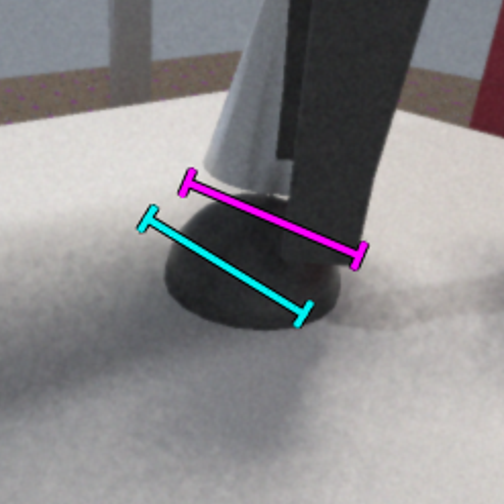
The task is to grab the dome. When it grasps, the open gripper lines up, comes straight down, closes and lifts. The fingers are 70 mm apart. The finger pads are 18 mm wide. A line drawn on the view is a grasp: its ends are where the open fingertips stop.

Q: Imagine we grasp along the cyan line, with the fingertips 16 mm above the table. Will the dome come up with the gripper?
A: No
